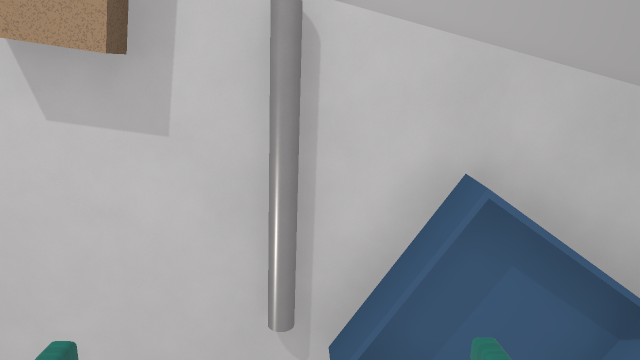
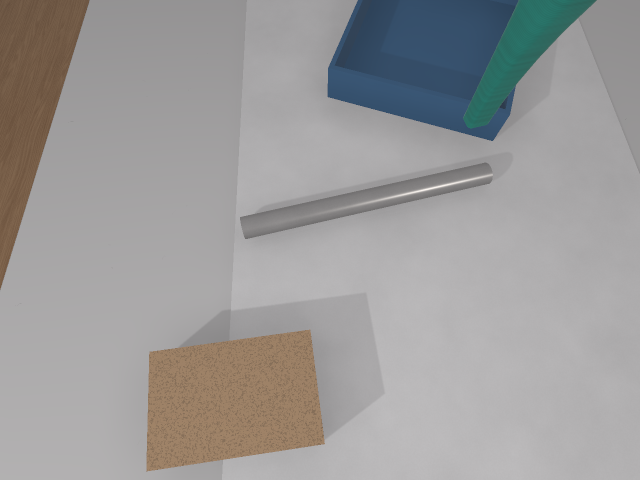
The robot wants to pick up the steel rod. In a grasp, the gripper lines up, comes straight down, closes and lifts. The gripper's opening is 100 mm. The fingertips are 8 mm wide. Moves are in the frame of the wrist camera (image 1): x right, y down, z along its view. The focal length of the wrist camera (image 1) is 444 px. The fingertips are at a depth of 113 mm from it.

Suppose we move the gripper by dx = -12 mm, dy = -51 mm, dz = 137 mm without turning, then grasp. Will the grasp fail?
No
